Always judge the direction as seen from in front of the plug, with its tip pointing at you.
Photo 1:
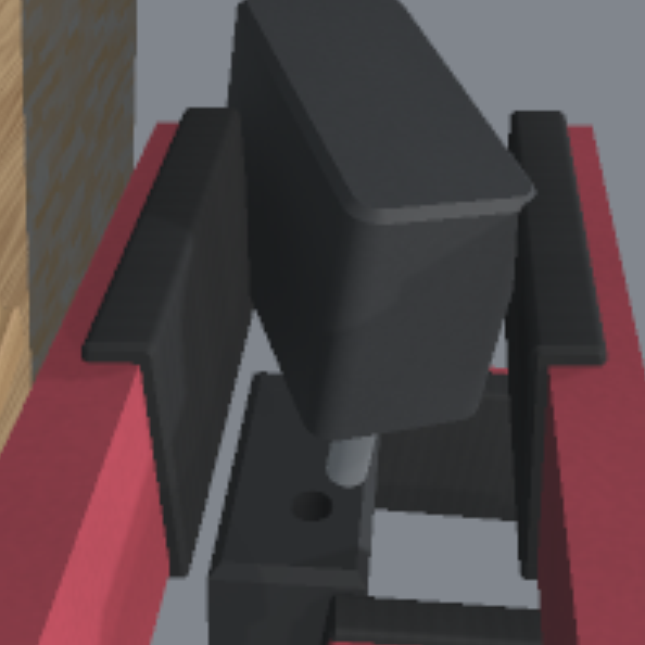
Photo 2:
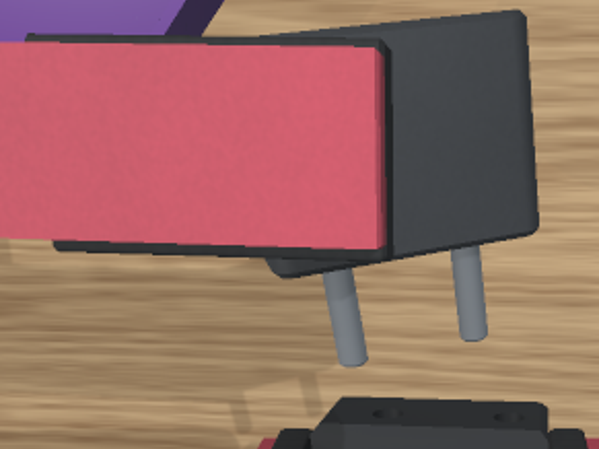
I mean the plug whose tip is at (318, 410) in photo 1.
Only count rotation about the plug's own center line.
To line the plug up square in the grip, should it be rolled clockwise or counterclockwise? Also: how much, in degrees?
counterclockwise, 23°
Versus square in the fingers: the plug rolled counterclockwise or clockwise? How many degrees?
clockwise, 23°
